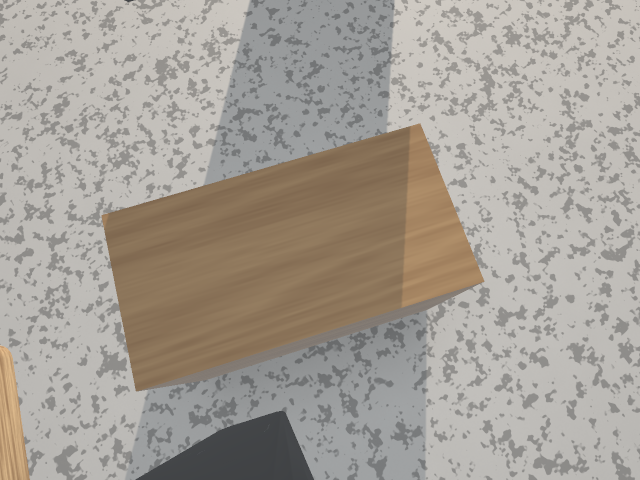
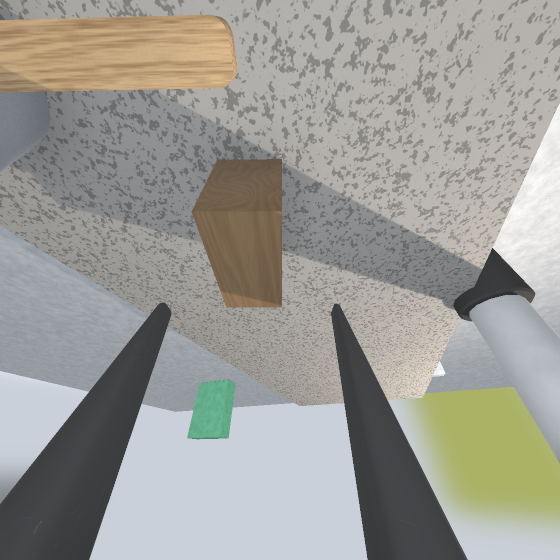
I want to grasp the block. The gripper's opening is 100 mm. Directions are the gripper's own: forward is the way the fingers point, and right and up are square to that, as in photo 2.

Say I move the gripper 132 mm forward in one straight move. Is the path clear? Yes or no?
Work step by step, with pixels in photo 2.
Path of the gripper's tip: (250, 307) to (263, 196)
Height above the table: 125 mm to -7 mm
After 125 mm, a finger hits the table at (313, 196).
Answer: No

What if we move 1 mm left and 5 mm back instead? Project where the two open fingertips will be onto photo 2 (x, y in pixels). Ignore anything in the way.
(163, 314) and (331, 315)

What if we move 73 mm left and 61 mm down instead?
(109, 347) and (230, 347)

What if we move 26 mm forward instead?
(181, 275) and (326, 276)

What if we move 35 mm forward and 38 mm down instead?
(200, 297) and (317, 298)
